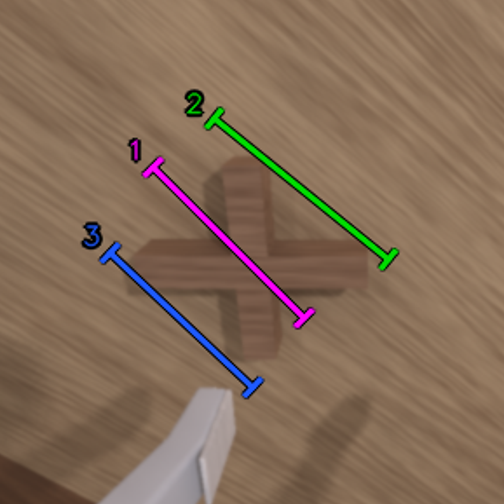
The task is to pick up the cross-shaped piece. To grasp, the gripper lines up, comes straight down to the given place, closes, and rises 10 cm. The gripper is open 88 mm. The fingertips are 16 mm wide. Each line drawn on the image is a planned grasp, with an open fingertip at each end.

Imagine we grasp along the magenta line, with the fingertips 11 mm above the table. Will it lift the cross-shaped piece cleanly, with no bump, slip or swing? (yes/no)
yes
